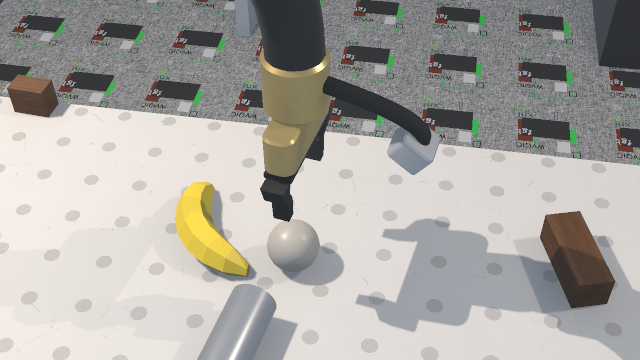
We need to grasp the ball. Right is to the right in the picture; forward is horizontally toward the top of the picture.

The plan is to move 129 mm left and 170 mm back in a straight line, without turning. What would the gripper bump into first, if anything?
Nothing
